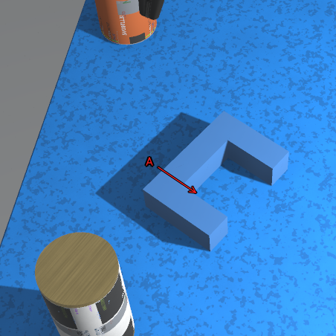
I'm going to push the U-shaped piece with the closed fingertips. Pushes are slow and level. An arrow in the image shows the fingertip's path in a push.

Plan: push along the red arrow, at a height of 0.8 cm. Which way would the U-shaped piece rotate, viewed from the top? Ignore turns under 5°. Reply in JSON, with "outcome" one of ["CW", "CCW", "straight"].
{"outcome": "CCW"}
